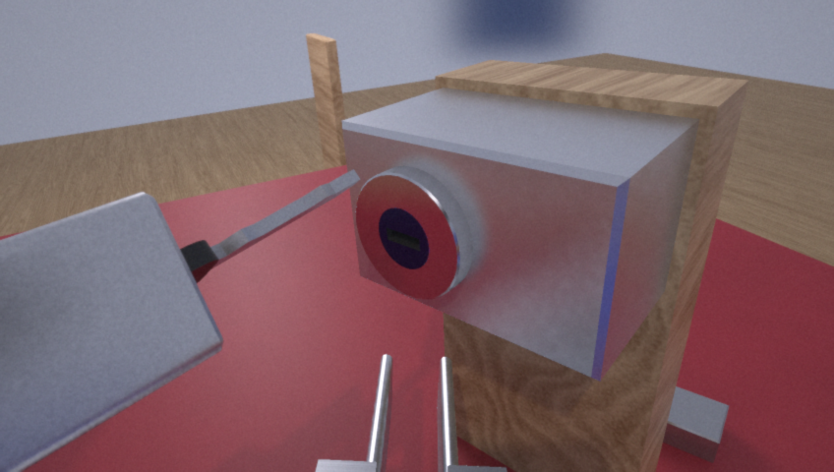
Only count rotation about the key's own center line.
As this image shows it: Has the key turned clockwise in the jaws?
no
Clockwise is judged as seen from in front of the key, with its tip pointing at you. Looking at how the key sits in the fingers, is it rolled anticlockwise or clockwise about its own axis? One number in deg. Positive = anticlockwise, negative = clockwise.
-14.9
